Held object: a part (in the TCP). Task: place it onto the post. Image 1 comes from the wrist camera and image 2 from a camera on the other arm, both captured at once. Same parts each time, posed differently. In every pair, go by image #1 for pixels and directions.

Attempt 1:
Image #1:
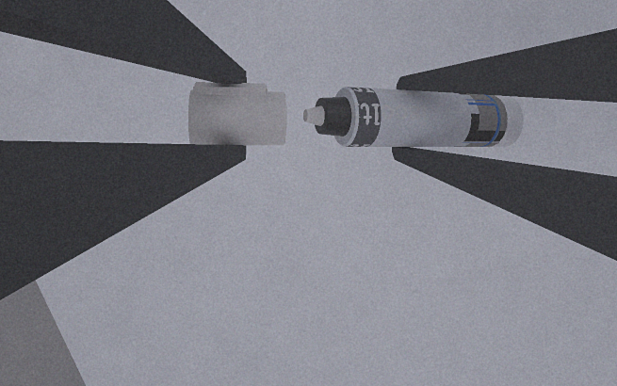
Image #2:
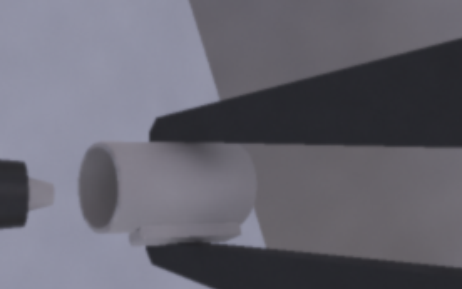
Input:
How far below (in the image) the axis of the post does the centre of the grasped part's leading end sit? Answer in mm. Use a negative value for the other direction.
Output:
1.2

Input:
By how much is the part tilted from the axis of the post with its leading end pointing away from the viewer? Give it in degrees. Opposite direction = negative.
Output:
-13

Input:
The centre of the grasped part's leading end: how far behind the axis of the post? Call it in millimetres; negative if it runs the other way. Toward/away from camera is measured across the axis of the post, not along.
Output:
-2.4

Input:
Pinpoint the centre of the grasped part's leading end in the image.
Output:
(284, 118)

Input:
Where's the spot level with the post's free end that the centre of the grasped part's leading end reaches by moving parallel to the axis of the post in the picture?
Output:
(307, 119)

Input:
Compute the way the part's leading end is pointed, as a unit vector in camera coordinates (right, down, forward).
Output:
[0.99, 0.01, 0.17]

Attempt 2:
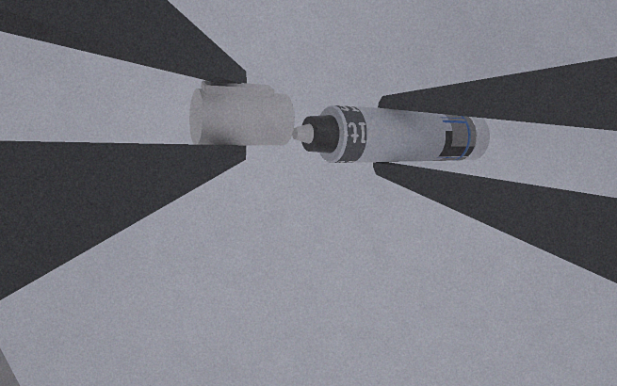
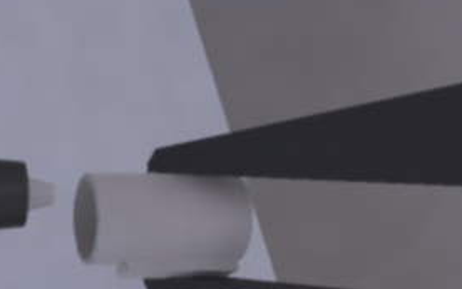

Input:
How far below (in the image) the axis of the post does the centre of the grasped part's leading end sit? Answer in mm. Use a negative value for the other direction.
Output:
-4.7

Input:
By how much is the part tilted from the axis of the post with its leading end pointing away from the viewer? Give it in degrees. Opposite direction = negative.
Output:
-2

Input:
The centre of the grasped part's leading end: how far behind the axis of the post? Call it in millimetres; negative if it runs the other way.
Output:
-2.8

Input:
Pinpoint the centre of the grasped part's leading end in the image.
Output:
(284, 119)

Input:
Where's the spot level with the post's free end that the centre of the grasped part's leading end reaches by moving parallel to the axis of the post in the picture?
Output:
(298, 120)

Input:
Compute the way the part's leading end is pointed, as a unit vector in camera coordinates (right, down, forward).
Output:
[0.88, 0.02, 0.47]

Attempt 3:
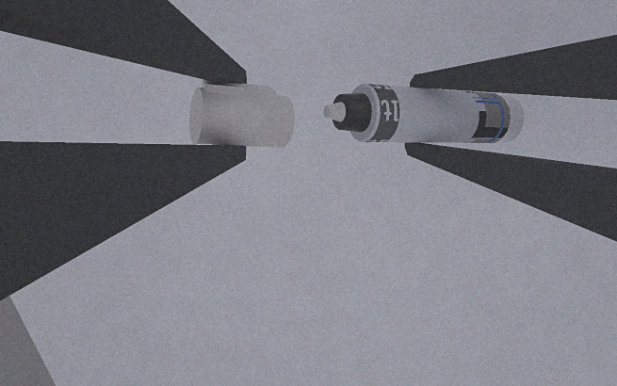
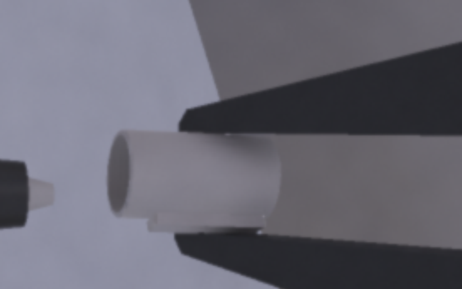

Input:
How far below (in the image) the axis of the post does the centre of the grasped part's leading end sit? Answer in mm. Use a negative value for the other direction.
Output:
4.0

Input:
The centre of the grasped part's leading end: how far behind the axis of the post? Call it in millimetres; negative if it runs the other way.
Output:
3.9

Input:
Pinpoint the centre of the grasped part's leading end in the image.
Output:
(283, 121)

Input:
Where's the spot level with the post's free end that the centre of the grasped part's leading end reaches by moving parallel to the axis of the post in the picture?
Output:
(320, 122)

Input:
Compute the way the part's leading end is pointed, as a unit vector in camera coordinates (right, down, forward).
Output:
[0.88, 0.06, 0.47]
